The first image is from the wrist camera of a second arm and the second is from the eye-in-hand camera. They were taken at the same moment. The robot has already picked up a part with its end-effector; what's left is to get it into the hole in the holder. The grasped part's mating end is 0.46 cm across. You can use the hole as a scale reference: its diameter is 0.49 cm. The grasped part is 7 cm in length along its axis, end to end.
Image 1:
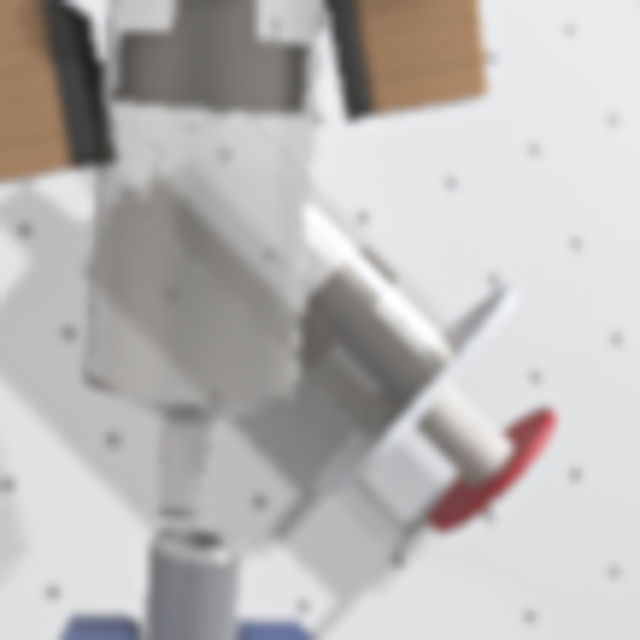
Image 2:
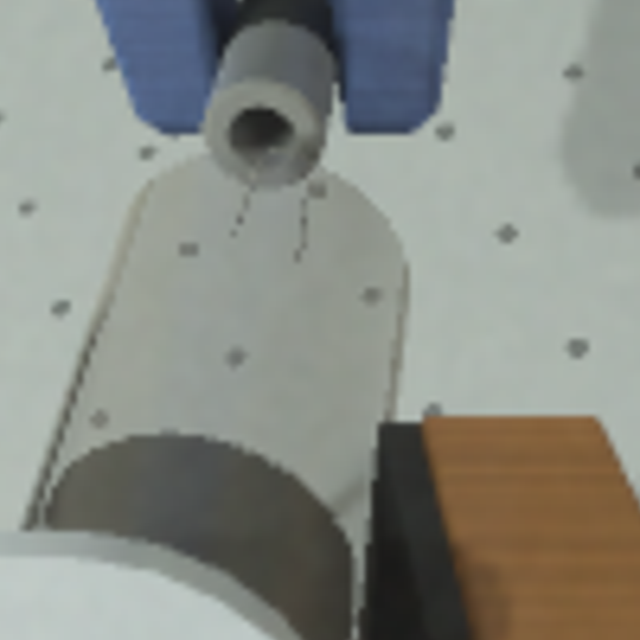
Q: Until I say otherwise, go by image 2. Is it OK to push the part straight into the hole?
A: No. Swing the part's tail end 5 degrees towards the camera, pivoting on its leading end. Shift the part 2.0 mm left and 0.7 mm towards the camera. Then guide it straight in.
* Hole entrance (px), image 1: [196, 540]
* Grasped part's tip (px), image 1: [178, 514]
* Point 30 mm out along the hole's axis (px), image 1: [218, 205]
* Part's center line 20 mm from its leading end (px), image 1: [195, 291]
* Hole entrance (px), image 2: [262, 137]
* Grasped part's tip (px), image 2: [285, 167]
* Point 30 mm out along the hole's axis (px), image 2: [194, 396]
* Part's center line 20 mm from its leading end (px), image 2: [241, 359]
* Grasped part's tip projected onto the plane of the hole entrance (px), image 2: [288, 153]
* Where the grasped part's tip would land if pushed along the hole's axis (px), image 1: [176, 534]
